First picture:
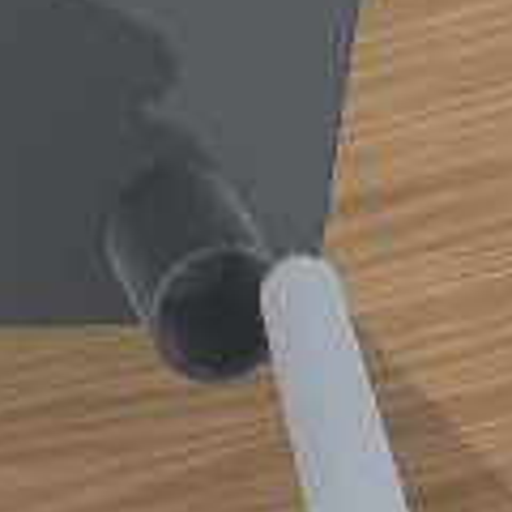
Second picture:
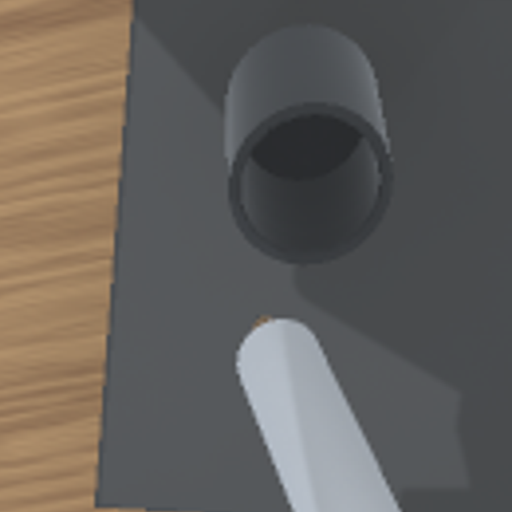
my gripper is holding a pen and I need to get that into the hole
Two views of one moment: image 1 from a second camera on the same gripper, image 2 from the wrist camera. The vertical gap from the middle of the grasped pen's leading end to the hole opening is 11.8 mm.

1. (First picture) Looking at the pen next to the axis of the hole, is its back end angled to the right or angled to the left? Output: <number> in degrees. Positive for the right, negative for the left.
-8

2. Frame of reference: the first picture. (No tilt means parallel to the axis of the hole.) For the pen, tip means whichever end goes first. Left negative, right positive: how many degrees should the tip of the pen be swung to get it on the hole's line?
-8°

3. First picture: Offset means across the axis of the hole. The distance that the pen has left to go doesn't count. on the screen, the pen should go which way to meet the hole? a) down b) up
a

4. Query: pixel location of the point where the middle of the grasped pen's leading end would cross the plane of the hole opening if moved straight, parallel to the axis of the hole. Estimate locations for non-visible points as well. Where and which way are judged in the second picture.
[258, 284]

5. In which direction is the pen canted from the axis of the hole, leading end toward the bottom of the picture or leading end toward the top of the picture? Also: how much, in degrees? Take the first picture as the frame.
2 deg up

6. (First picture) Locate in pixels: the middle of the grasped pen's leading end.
[288, 252]

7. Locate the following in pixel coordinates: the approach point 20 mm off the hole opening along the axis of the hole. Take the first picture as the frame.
[253, 371]

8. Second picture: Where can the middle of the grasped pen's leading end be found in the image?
[260, 318]

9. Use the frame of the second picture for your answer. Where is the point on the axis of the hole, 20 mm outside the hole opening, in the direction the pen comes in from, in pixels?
[316, 241]

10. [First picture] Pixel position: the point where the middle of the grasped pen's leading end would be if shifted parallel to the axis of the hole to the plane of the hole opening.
[267, 222]

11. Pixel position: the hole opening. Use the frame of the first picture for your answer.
[220, 314]

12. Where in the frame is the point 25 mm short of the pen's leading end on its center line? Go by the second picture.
[293, 394]

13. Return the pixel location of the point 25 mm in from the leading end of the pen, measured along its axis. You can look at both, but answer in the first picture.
[309, 330]

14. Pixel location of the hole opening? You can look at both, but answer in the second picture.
[310, 185]

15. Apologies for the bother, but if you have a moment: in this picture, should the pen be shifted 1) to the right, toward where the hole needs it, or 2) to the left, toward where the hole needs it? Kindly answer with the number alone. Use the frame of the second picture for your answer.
1

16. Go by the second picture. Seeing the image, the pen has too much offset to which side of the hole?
The left
